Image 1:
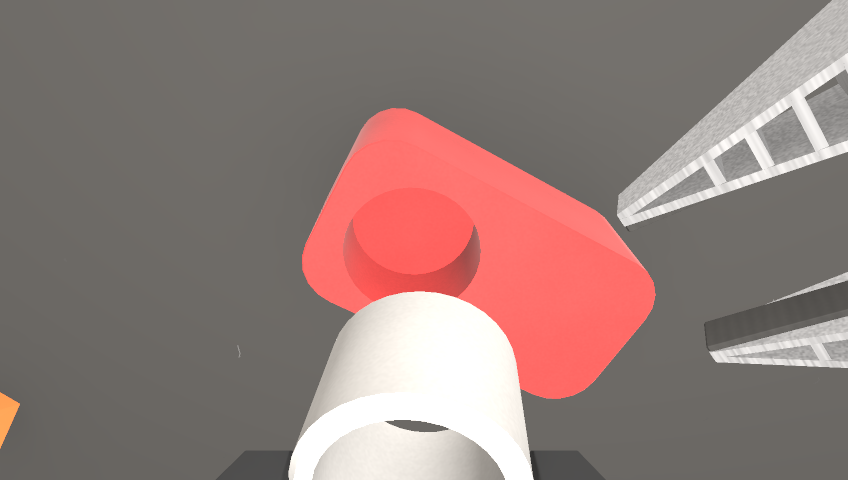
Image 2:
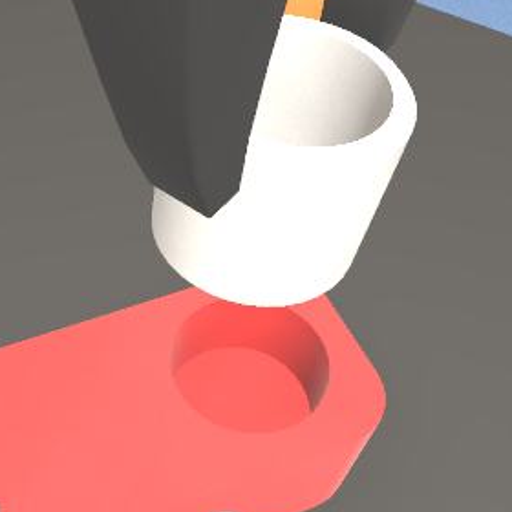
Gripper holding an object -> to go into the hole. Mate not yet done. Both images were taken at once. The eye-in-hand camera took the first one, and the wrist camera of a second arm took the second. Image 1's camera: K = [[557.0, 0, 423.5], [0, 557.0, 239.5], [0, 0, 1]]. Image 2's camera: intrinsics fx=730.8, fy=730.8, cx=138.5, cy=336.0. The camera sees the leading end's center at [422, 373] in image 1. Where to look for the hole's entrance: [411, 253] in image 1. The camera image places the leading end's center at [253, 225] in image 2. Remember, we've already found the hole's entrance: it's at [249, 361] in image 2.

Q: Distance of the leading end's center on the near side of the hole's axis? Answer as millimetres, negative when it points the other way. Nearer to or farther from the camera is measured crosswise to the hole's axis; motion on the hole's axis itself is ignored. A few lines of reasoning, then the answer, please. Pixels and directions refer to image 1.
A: Image 1: leading end at [422, 373], hole at [411, 253]
Image 2: leading end at [253, 225], hole at [249, 361]
Let g be the gap along the axis, d the offset away from image 1's camera, and s the offset to the right in image 1
s ≈ 3.0 mm
In image 1 it looks 22.3 mm out along the axis: 0.43 g + 0.9 d - 0.02 s = 22.3
In image 2 it looks -5.1 mm across the axis (right is positive): -0.91 d - 0.41 s = -5.1
Solving: g = 43.1 mm, d = 4.3 mm
Answer: -4.3

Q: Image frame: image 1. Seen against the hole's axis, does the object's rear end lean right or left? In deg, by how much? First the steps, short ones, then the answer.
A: Leading end at [422, 373]
20 mm back along its center line: [414, 453]
If it were straight, that would be at [422, 456]
The difference has a component of 8.6 px left
At about 6.54 px/mm, that's 8.6 / 6.54 = 1.3 mm
Its rear end leans asin(1.3 / 20) = 4° that way, so its leading end points right
Answer: left, 4 degrees
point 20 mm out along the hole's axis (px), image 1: [410, 292]
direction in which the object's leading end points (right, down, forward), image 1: [0.06, -0.39, 0.92]
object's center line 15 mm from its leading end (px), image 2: [272, 156]
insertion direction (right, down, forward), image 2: [-0.01, 0.55, 0.83]
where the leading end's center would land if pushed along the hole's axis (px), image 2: [225, 358]
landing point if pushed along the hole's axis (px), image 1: [423, 268]

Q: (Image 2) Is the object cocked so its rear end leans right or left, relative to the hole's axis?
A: right

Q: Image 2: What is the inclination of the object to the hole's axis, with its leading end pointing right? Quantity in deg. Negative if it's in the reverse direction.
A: -3

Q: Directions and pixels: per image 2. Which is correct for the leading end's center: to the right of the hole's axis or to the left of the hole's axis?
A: left
